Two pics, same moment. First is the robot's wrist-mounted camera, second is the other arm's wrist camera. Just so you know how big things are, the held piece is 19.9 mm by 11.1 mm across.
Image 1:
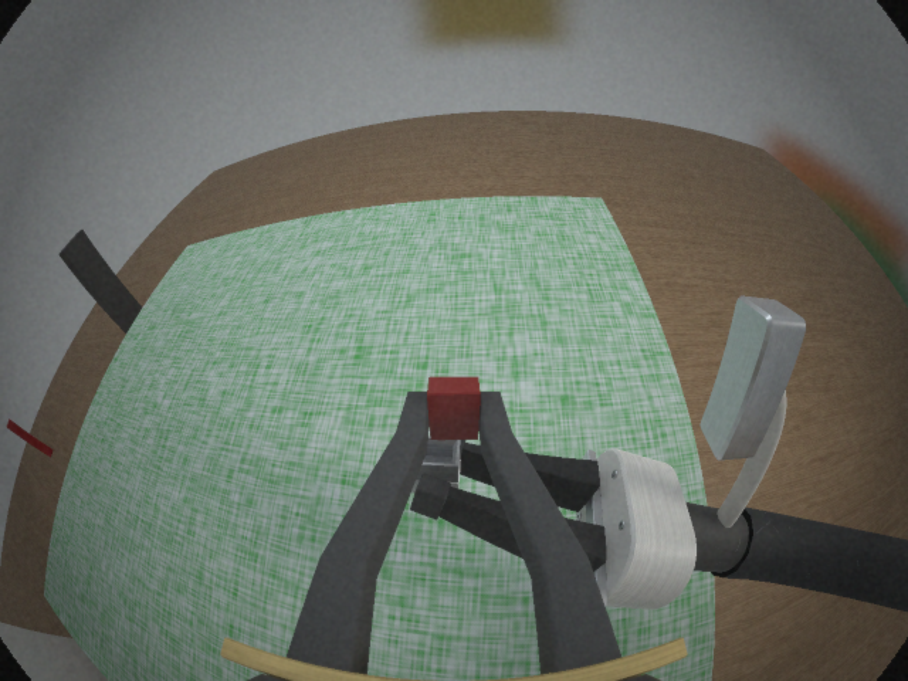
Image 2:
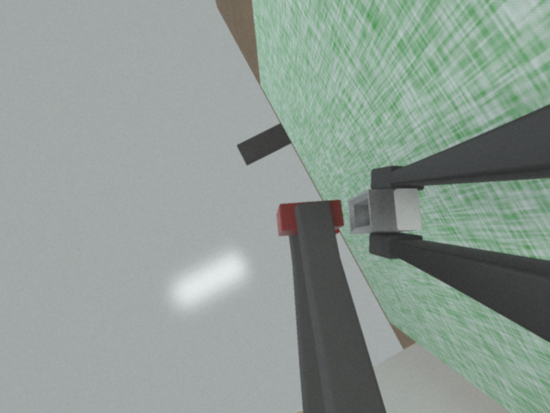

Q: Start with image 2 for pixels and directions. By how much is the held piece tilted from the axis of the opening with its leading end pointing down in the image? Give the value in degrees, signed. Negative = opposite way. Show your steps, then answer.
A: Leading end at (336, 216)
20 mm back along its center line: (291, 220)
If it were straight, that would be at (291, 218)
The difference has a component of 2.3 px down in the image
At about 2.27 px/mm, that's 2.3 / 2.27 = 1.0 mm
Its back end leans asin(1.0 / 20) = 3° that way, so its leading end points up in the image
Answer: -3

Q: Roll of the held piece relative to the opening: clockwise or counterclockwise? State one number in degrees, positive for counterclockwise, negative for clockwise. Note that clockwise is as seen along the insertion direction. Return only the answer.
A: 4

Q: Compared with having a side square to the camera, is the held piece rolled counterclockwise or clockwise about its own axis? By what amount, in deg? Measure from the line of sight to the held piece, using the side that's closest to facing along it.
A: 9 deg counterclockwise

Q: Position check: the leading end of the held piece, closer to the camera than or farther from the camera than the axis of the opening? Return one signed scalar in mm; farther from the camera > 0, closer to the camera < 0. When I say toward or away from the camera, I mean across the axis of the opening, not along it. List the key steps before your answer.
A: Image 2: leading end at (336, 216), opening at (358, 213)
Image 1: leading end at (454, 431), opening at (429, 450)
Let g be the gap along the axis, d the offset away from image 2's camera, and s the offset downward in image 2
s ≈ 1.1 mm
In image 2 it looks 9.6 mm out along the axis: 0.93 g + 0.36 d = 9.6
In image 1 it looks 11.1 mm across the axis (right is positive): -0.96 d - 0.29 s = 11.1
Solving: g = 14.9 mm, d = -11.9 mm
Answer: -11.9
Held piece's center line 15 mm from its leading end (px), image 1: (453, 405)
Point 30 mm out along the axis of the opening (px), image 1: (426, 399)
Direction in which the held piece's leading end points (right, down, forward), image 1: [0.01, 0.86, 0.50]
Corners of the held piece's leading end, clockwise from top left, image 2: (329, 210), (340, 200), (344, 224), (332, 230)
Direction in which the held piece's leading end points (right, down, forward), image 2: [0.99, -0.07, 0.07]
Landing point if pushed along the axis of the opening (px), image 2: (368, 216)
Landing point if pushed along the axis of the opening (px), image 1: (454, 455)

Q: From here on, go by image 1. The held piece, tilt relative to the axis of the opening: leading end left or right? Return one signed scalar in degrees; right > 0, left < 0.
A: 0
